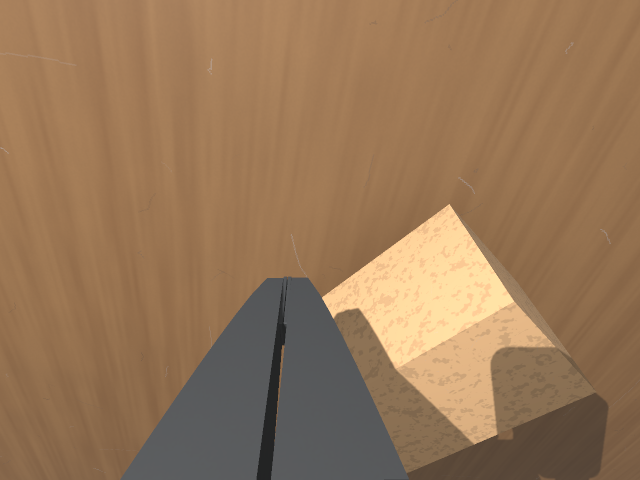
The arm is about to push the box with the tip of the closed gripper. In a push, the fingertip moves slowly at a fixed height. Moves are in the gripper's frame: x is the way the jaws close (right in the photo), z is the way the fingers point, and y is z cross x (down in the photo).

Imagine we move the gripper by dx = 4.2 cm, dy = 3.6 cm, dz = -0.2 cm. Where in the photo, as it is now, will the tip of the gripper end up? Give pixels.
(409, 361)

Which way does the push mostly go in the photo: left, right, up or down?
right

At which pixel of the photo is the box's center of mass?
(422, 343)

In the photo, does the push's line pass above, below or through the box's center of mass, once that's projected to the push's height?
Through it

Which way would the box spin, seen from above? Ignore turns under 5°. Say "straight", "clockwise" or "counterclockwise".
straight

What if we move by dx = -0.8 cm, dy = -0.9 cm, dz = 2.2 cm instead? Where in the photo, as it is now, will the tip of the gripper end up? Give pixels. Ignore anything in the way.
(268, 223)

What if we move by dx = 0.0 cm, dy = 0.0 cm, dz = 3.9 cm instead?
(294, 218)

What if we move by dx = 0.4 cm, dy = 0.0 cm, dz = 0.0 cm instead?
(301, 286)

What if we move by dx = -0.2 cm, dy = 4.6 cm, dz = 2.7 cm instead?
(293, 319)

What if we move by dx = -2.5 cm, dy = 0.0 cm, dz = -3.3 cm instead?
(176, 383)

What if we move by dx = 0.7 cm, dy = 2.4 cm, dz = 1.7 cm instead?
(312, 301)

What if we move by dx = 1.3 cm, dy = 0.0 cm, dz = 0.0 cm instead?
(331, 286)
